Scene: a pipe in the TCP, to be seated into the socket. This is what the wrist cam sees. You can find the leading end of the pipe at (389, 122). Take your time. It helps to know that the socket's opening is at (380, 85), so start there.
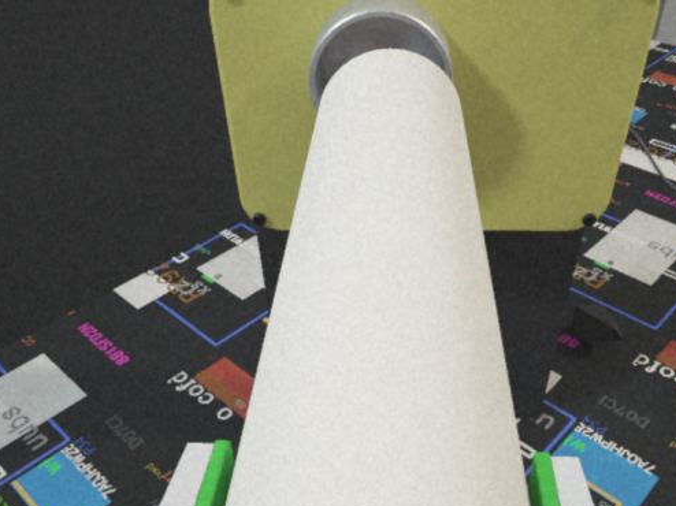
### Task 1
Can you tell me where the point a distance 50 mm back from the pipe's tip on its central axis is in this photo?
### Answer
(386, 242)

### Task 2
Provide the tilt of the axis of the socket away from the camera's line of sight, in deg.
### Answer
23°

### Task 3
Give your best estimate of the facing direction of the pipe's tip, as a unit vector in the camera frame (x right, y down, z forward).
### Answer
[0.03, -0.64, 0.77]

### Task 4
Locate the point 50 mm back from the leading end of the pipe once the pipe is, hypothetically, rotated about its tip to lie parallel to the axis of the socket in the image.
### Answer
(389, 252)

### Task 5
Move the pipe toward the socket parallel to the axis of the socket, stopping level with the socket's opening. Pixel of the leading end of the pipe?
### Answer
(390, 82)

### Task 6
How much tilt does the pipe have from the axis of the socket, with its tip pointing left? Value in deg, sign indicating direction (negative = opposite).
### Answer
-1

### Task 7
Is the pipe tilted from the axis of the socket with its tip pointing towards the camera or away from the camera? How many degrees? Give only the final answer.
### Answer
away, 2°

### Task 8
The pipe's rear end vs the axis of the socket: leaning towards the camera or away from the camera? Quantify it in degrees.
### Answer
towards, 2°

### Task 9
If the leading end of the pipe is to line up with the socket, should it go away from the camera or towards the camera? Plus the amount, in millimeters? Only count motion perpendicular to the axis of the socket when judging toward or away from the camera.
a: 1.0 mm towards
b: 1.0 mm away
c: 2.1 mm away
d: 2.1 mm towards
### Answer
b

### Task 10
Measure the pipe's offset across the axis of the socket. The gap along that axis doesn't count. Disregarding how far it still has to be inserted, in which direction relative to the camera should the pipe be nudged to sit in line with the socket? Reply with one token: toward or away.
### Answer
away
